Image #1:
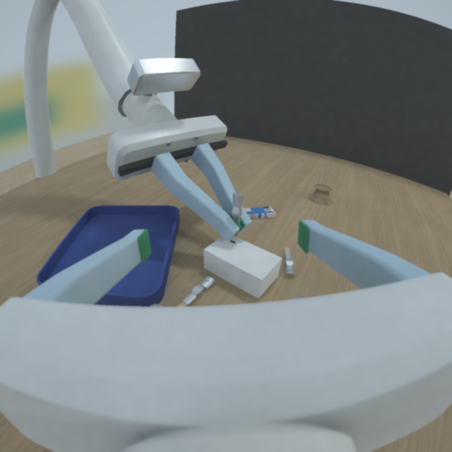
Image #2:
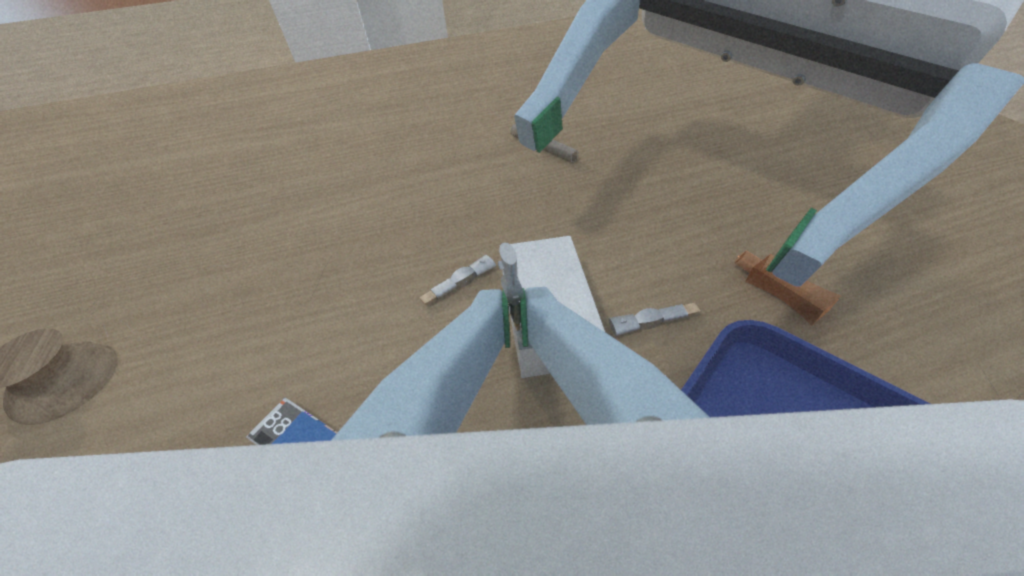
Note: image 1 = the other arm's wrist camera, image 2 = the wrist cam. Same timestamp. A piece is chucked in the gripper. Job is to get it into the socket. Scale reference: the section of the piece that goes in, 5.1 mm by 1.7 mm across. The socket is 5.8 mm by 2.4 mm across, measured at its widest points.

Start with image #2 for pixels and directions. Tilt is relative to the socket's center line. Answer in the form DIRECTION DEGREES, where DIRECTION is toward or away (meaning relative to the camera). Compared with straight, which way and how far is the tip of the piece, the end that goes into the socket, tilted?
away 2
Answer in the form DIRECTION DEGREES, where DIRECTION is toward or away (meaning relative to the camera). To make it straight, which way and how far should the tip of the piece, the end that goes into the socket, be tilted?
toward 2
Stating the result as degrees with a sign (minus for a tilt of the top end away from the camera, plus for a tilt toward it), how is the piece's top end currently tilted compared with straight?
+2°
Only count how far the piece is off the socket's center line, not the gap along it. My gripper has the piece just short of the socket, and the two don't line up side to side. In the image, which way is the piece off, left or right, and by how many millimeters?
Left, 7.0 mm
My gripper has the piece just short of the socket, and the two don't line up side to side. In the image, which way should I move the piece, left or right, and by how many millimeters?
Right, 7.0 mm
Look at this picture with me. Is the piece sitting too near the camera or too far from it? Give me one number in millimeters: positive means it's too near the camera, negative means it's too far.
+3.3 mm
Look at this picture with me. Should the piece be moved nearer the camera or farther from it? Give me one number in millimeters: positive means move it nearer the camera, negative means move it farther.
-3.3 mm
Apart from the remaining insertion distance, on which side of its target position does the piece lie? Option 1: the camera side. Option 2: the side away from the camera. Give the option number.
1
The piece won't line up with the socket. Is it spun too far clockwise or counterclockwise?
It's spun 9° too far counterclockwise.
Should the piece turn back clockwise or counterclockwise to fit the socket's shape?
clockwise
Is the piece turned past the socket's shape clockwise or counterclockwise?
counterclockwise
